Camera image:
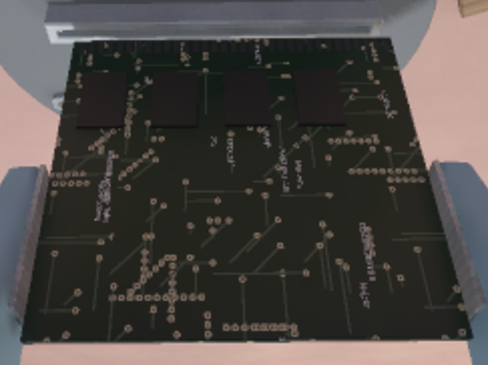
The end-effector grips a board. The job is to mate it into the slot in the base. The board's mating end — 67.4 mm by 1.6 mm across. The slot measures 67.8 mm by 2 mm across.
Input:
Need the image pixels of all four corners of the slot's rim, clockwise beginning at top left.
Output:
(60, 31), (367, 27), (365, 33), (62, 37)

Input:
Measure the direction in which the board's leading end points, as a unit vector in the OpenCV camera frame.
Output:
[0.00, -0.81, 0.59]

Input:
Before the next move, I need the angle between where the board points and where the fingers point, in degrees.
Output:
4.3°

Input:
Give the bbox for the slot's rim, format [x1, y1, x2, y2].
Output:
[60, 27, 367, 37]

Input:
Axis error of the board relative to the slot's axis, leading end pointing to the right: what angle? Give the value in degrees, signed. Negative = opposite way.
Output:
0.0

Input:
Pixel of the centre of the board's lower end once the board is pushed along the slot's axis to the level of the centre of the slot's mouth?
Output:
(231, 34)

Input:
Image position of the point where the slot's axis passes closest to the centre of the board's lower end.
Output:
(213, 39)

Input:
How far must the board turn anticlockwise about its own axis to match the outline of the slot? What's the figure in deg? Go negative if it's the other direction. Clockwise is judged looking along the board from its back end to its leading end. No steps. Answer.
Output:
0.0

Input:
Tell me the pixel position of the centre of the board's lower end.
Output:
(231, 40)

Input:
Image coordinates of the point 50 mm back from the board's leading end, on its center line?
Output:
(242, 266)

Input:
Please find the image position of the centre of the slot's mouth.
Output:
(213, 32)

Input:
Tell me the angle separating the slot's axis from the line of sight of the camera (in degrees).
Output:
45.7°

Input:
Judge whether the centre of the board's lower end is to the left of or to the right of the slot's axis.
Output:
Right

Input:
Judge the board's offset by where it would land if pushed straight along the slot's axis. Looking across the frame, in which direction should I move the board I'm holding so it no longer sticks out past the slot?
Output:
To the left.

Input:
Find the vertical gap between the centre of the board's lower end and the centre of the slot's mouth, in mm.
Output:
2 mm

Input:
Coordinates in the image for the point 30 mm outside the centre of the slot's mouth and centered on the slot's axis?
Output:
(215, 150)
